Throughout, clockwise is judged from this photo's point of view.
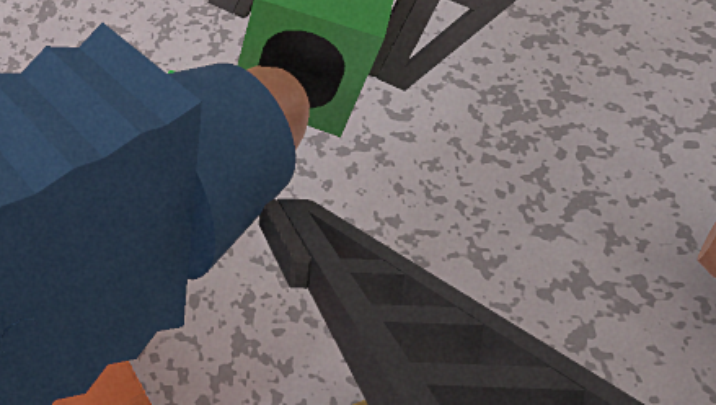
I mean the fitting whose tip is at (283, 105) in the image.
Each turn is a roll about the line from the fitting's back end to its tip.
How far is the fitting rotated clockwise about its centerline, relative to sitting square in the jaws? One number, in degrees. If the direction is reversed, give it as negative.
-5.8

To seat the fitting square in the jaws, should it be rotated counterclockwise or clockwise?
Clockwise
